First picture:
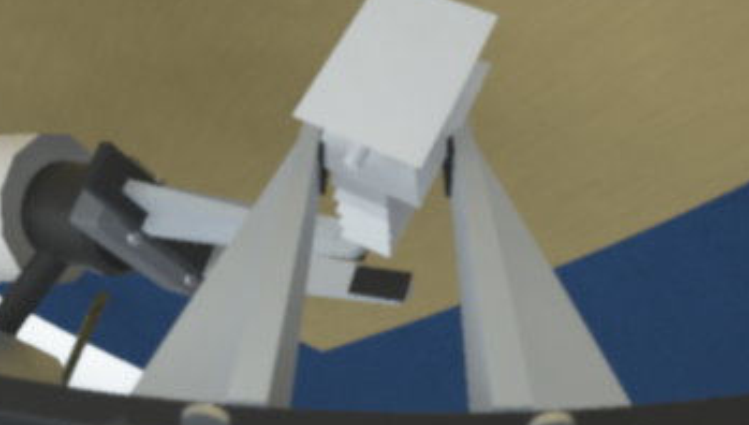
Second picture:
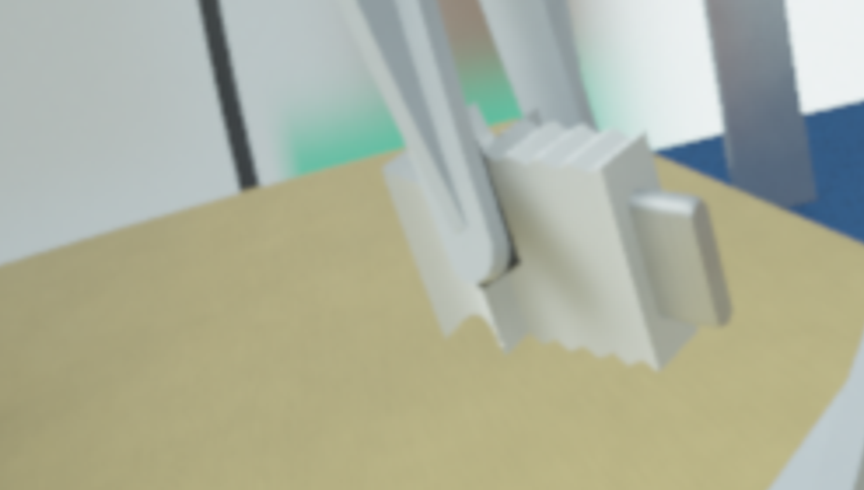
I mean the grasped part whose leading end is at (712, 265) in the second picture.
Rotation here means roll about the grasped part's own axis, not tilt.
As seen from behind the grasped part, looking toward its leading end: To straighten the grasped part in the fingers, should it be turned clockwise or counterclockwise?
Counterclockwise
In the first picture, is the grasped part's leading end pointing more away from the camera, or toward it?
Away
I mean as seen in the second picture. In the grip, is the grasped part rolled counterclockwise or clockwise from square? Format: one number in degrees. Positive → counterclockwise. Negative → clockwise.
25
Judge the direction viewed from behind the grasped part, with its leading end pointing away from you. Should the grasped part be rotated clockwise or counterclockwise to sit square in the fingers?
Counterclockwise
